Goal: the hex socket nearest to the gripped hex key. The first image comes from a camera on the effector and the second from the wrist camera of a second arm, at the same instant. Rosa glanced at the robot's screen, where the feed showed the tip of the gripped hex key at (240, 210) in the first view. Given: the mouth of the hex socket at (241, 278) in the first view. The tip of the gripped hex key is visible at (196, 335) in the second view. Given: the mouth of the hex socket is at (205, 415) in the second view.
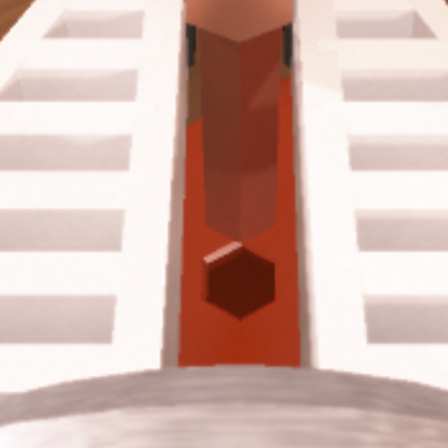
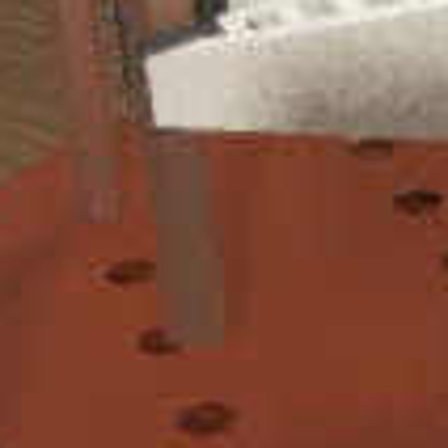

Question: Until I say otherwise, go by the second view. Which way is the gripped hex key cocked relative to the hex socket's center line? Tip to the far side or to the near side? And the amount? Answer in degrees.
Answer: Far side, 0.2°
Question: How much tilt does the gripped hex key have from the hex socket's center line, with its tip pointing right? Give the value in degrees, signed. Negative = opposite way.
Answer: 0.0
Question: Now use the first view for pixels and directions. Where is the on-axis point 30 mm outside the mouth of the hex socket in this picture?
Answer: (241, 139)
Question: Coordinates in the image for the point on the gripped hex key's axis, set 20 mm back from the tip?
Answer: (240, 109)
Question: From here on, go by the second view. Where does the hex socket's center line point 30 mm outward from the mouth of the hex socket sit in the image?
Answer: (187, 257)
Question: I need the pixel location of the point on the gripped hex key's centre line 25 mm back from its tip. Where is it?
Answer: (180, 197)
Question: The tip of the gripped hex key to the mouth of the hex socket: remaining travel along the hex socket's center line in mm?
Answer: 15.7 mm
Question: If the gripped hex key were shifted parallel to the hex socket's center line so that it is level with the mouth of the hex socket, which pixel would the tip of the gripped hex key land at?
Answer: (205, 415)
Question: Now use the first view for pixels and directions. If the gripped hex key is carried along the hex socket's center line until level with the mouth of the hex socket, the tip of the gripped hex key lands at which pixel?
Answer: (240, 279)
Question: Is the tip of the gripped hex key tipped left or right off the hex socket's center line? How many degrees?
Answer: Right, 0.2°
